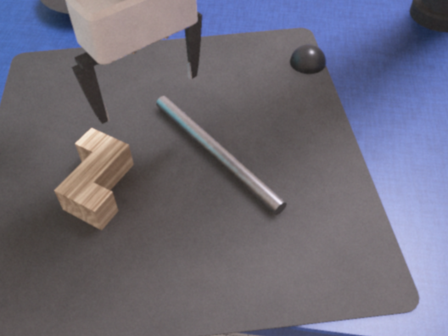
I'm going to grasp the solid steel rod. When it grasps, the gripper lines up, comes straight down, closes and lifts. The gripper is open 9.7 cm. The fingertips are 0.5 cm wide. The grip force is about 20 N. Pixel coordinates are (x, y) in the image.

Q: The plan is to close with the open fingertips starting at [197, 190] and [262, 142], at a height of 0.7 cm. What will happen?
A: It's held firmly, and lifts cleanly.
